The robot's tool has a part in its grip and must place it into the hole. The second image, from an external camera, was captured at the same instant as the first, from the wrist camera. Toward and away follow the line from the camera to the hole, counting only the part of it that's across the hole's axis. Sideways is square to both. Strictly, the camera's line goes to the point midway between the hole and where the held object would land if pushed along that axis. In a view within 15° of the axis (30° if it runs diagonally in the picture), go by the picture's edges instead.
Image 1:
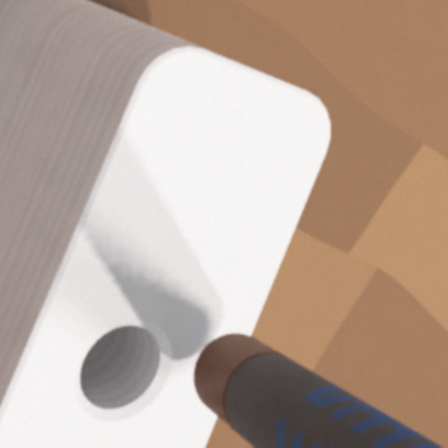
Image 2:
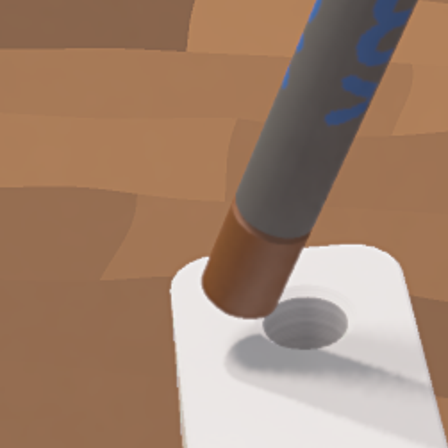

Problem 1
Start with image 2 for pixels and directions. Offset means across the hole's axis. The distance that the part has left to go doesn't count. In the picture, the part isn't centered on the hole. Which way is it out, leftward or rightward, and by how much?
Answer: Leftward, 7.7 mm
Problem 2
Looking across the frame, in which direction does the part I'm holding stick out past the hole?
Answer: To the left.
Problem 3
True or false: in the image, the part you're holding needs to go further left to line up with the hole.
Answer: False
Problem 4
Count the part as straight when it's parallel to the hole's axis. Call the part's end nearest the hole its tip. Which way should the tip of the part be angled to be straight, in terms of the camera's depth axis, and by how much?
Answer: Toward the camera, 7°
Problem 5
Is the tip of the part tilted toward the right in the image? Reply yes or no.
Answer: no
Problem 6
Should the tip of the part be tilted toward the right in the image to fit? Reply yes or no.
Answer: yes
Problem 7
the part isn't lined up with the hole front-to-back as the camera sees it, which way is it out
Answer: forward, toward the camera
